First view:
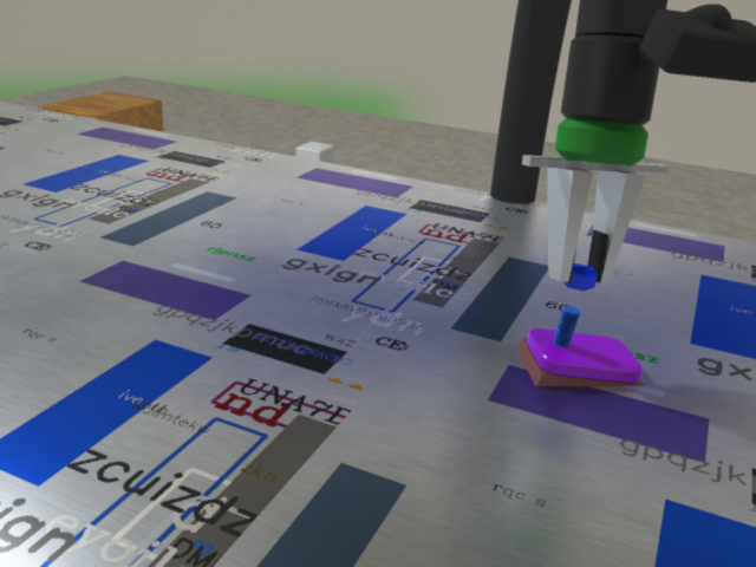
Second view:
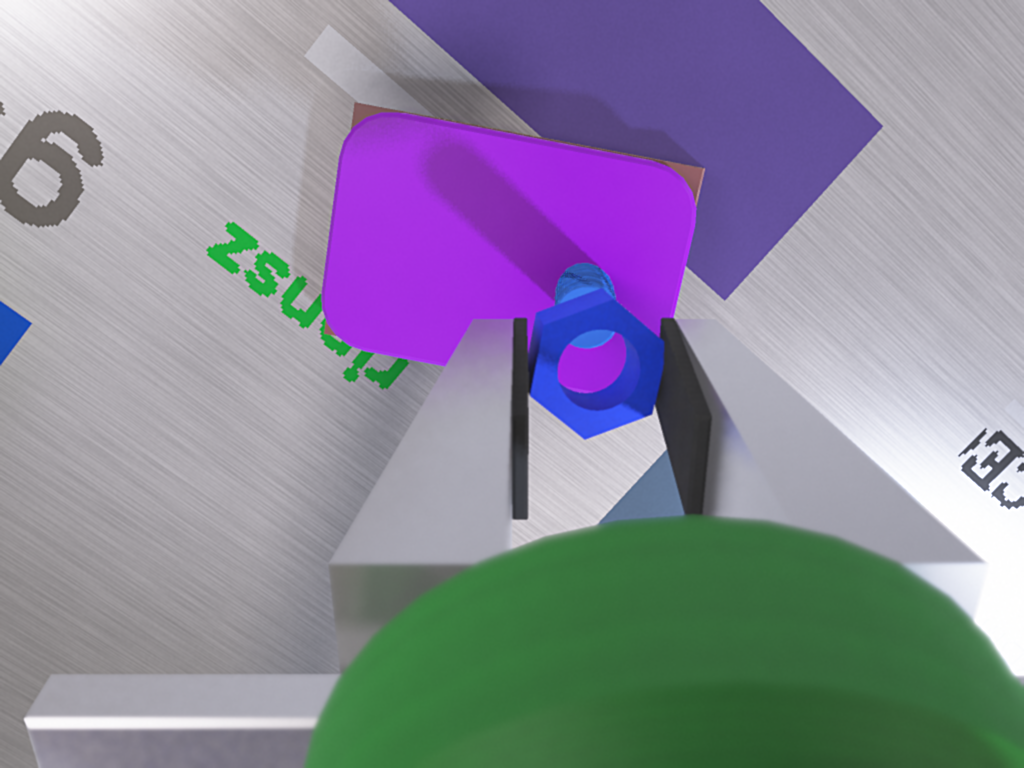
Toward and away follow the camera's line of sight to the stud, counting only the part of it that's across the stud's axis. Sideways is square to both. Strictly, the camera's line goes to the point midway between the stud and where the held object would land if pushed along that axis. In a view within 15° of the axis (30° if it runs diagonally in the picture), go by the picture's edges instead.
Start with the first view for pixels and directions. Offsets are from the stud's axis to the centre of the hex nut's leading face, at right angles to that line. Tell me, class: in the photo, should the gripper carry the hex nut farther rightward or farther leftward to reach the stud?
It should carry it farther rightward.

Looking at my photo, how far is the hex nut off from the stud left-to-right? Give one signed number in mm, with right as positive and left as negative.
-1.4 mm

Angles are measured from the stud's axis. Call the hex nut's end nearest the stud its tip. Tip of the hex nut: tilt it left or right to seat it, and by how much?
Left by 6.9°

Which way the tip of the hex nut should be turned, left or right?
It should be turned to the left.

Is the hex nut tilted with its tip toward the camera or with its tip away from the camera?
It's tilted 5.5° with its tip away from the camera.

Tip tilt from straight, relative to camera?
5.5° away from the camera.

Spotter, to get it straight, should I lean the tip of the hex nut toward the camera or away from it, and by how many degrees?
Toward the camera, 5.5°

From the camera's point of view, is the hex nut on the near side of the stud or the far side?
The far side.
